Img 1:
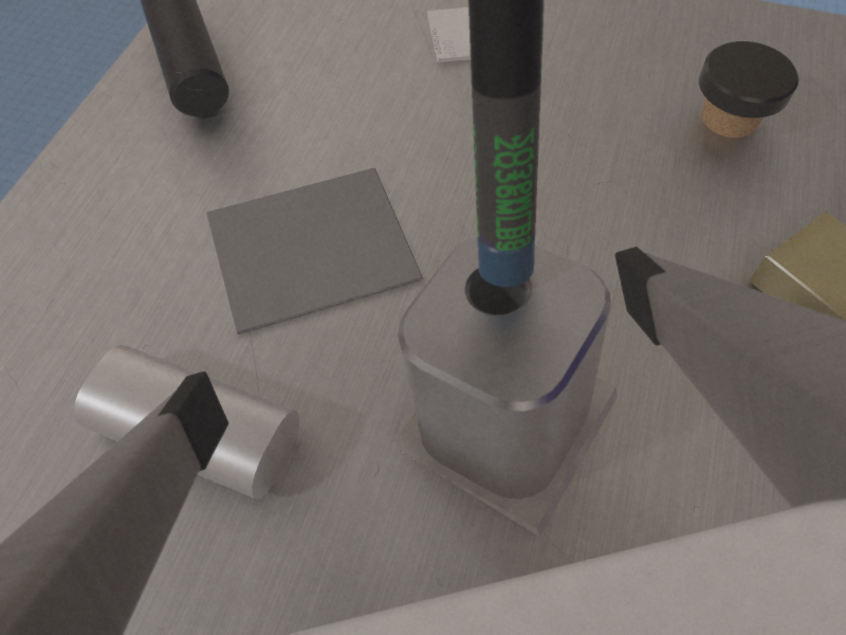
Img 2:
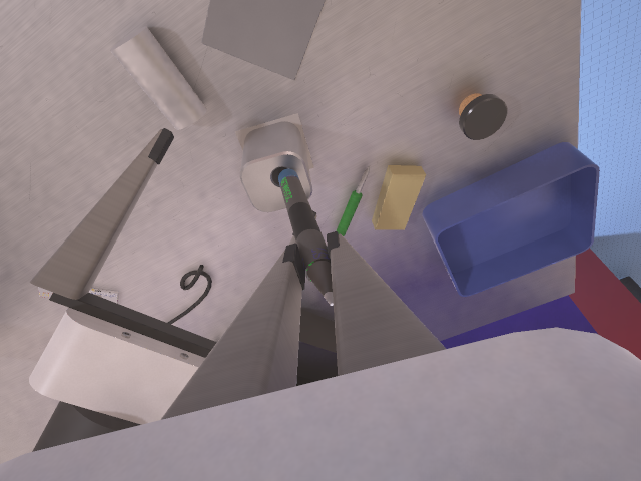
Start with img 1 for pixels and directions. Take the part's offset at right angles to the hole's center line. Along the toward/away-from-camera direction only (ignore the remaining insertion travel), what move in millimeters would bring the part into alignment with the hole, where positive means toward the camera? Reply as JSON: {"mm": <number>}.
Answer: {"mm": 3.4}
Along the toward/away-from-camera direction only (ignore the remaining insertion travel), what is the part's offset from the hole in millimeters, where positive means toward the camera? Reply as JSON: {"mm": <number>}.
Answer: {"mm": -3.4}
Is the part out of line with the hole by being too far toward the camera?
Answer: No
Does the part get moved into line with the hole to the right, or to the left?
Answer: left
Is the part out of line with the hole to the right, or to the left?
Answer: right
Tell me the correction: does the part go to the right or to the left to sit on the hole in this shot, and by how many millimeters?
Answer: To the left, 1.9 millimeters
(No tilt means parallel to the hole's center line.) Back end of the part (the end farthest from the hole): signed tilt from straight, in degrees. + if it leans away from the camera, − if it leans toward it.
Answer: 8.3°
